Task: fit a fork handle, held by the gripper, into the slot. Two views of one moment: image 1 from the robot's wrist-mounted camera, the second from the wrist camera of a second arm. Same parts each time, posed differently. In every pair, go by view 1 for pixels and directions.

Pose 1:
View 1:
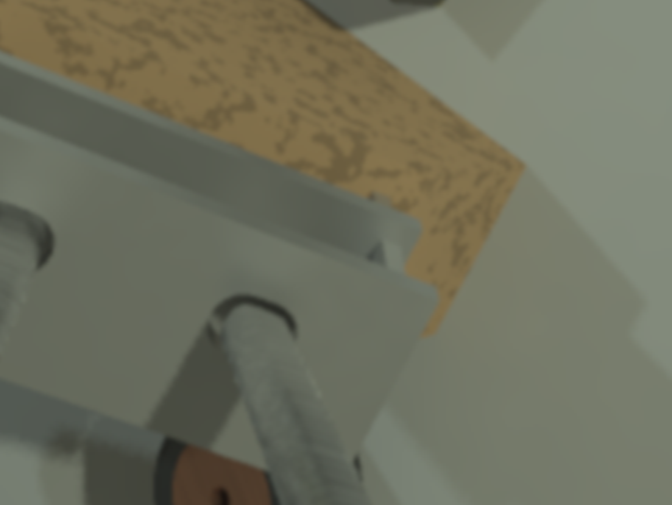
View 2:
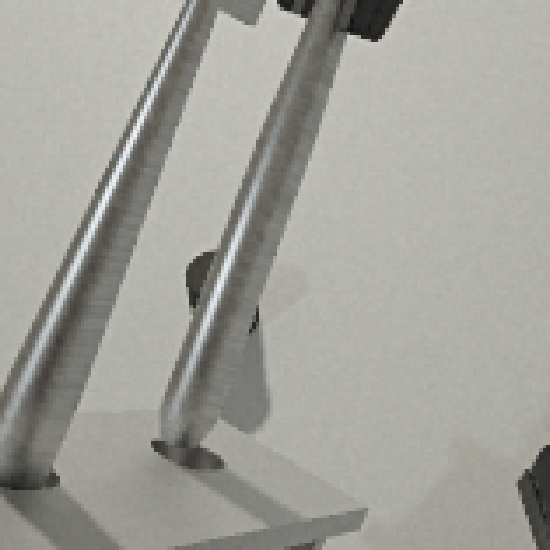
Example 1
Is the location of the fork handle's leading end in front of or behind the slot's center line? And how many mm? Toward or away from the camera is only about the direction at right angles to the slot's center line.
In front, 1.9 mm

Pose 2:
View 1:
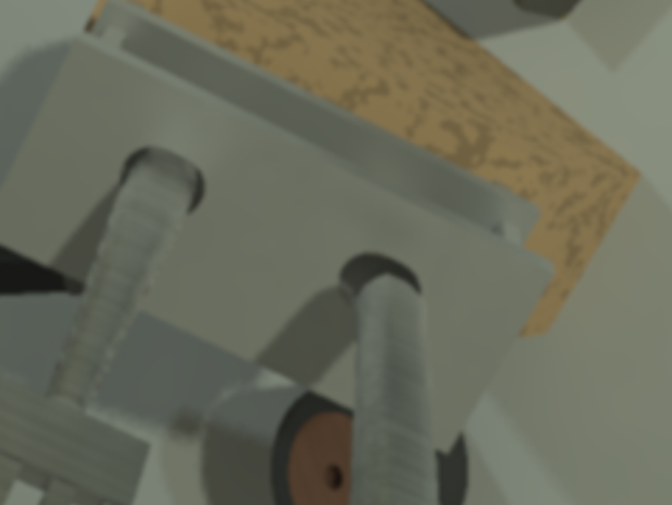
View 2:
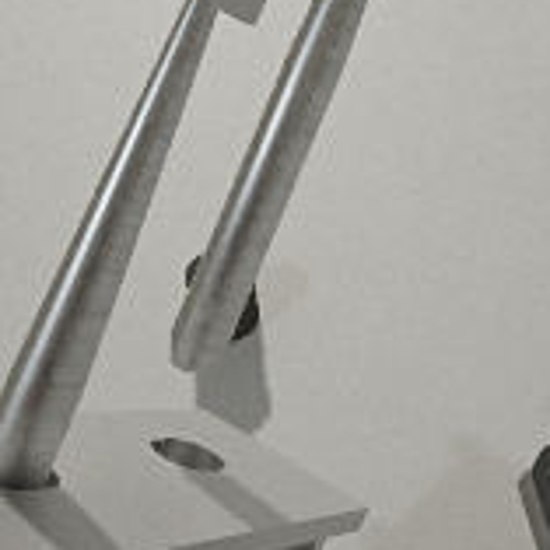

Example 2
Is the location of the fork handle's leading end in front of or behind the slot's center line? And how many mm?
In front, 4.9 mm

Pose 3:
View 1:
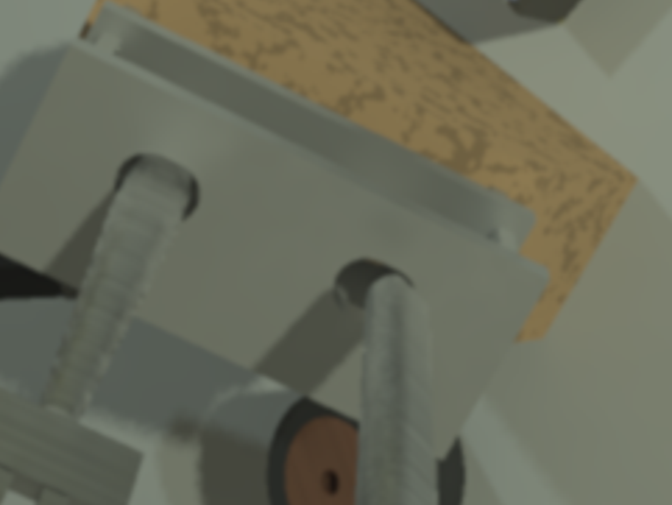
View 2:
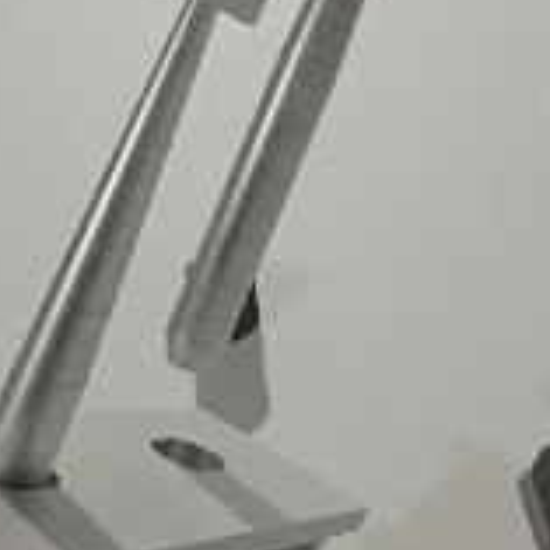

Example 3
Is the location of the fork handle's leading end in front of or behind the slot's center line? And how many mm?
In front, 5.5 mm
